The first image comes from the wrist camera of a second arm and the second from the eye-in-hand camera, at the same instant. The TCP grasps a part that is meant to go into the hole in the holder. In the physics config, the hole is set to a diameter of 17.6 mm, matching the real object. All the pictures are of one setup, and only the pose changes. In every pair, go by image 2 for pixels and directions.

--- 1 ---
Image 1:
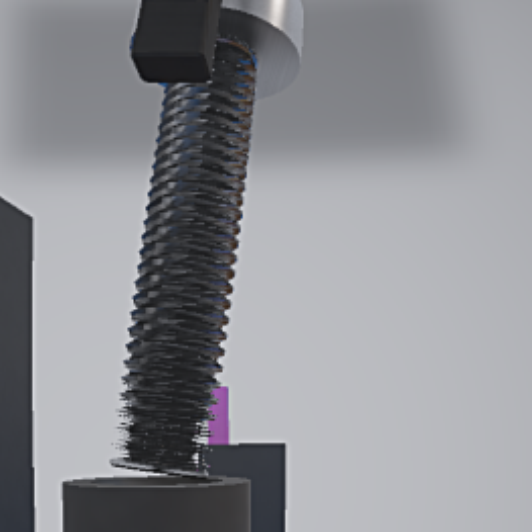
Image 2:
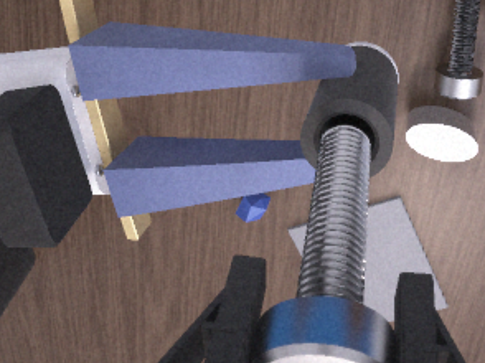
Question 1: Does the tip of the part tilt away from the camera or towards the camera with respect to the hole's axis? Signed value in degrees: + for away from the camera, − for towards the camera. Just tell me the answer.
-8
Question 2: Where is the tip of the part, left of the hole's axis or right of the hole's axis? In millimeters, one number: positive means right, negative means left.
-0.1
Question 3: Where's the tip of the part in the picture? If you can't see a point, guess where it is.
(345, 144)
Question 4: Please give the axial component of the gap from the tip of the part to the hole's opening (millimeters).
1.3

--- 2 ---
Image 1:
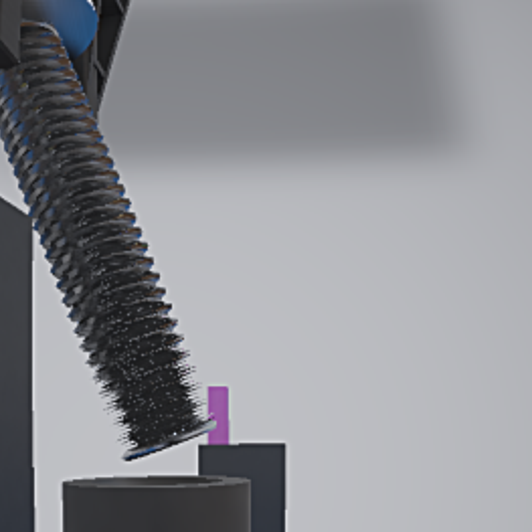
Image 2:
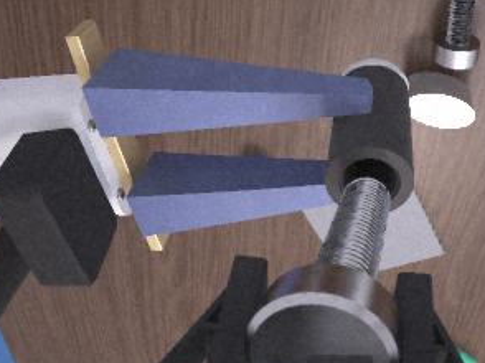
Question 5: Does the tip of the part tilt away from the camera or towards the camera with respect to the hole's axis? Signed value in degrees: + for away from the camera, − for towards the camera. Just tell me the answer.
20
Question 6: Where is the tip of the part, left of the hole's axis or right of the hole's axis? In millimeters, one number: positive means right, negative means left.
-0.7
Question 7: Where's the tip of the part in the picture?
(366, 199)
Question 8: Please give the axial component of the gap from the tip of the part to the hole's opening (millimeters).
5.6

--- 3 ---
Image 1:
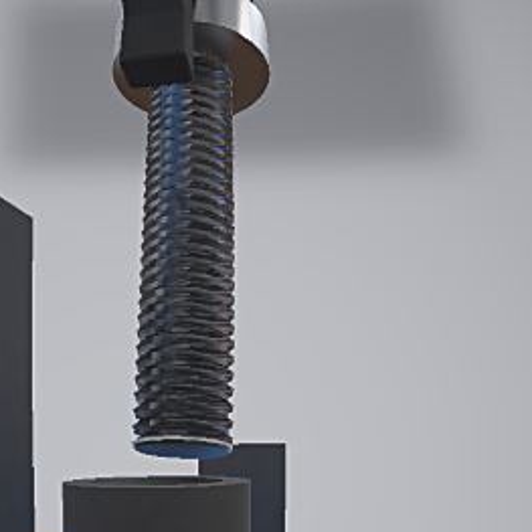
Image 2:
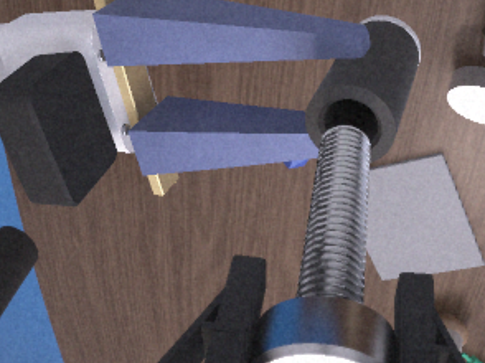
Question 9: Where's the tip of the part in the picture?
(345, 144)
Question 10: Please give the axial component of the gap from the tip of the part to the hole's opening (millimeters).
4.5

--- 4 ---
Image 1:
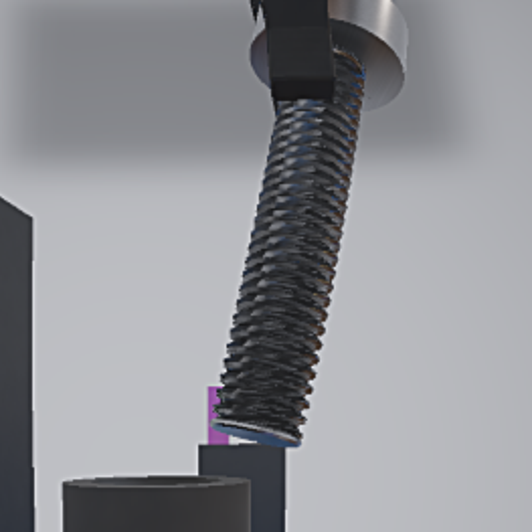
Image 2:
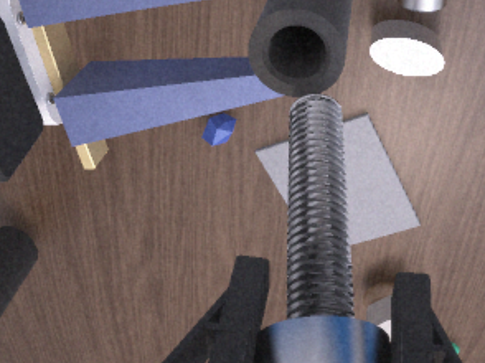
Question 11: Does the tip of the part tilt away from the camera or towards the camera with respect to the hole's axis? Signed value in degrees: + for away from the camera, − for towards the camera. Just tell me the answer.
-12
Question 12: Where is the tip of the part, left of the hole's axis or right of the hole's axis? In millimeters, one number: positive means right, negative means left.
9.4
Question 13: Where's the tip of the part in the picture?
(315, 111)
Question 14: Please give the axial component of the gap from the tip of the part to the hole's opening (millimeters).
6.6

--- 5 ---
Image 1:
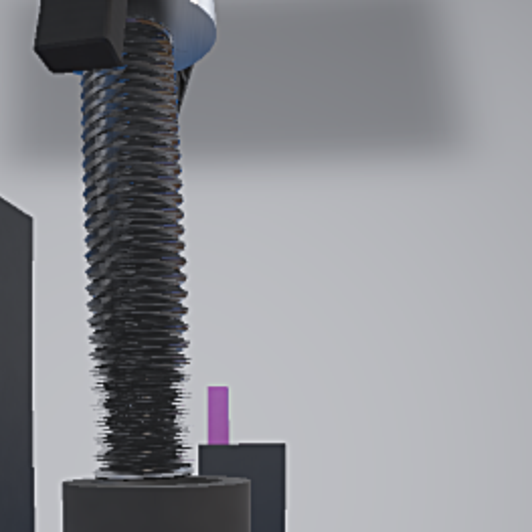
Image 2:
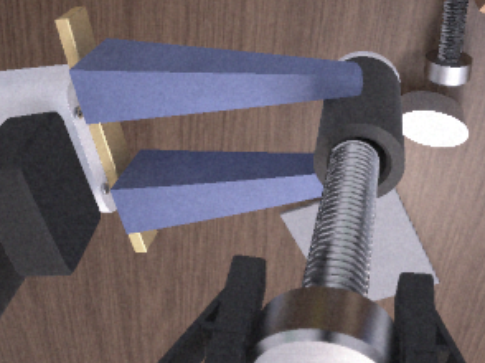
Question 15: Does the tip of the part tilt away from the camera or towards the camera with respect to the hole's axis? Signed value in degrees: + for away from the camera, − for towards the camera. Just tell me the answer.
1
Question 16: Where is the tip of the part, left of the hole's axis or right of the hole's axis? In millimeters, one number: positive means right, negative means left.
-1.5
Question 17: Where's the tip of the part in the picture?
(354, 160)
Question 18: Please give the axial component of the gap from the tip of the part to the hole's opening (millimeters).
0.8

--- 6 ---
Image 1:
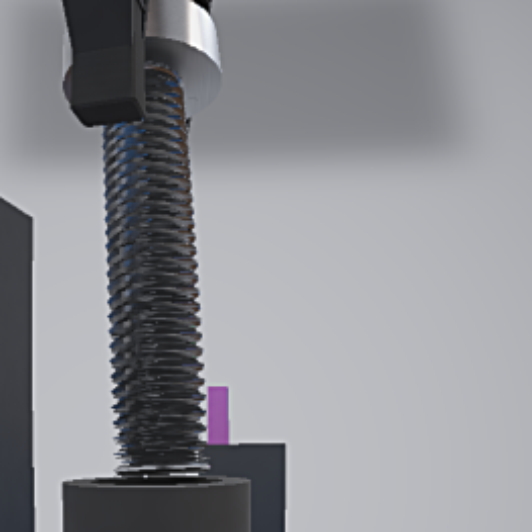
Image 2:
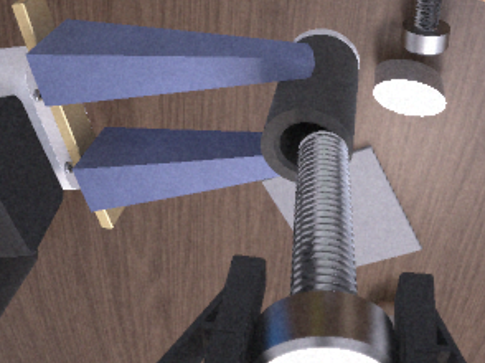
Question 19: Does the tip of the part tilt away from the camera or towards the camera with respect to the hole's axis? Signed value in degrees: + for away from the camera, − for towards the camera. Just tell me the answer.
3
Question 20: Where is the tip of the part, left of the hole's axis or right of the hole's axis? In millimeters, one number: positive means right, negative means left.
5.3
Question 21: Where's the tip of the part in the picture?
(323, 151)
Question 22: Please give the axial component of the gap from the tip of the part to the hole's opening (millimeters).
0.9
